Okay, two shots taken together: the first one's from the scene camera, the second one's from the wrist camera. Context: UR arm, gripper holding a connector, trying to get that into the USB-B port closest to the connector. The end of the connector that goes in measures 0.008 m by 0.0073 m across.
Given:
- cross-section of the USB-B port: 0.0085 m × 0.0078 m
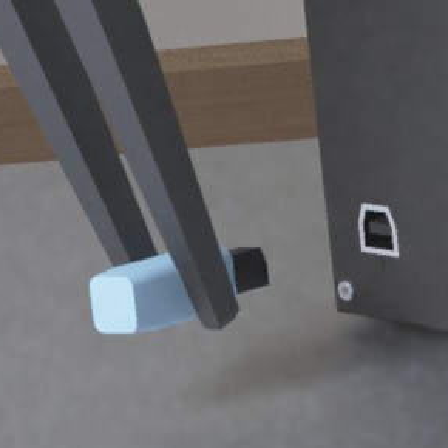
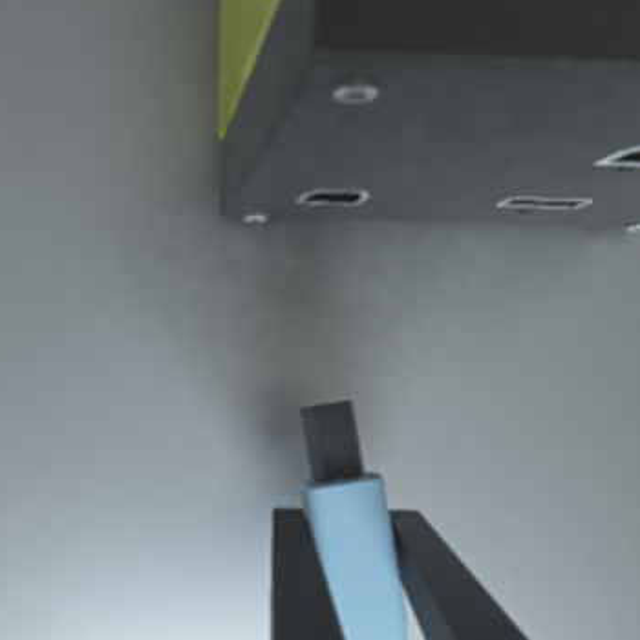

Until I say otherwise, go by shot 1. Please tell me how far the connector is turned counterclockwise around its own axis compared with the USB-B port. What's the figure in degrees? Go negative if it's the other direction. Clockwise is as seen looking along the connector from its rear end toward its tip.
5

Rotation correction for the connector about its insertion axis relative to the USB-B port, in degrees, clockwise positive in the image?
+5

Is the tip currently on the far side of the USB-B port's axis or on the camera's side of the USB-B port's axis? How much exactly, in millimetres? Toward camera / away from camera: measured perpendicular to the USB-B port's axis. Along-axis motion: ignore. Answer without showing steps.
far side, 0.5 mm

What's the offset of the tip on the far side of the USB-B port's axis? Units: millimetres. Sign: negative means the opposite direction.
0.5

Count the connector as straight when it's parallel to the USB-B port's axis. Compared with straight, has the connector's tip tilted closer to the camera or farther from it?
Farther from the camera.

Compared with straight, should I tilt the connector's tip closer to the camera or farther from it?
Closer to the camera.
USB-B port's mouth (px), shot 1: [377, 229]
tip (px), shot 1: [252, 265]
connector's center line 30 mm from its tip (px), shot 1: [149, 294]
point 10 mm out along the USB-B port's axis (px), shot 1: [340, 241]
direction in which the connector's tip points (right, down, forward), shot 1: [0.70, -0.13, 0.70]
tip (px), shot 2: [326, 403]
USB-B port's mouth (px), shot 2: [334, 197]
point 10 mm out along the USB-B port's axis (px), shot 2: [332, 261]
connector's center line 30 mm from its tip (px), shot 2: [358, 590]
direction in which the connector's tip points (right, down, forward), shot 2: [-0.16, -0.99, 0.02]
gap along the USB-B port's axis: 32.5 mm
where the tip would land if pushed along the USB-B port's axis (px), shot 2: [330, 196]
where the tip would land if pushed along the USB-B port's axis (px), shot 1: [375, 228]

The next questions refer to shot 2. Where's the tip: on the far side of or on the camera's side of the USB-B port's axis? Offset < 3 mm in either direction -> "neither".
neither

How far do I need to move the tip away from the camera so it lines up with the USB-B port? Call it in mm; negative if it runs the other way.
0.3
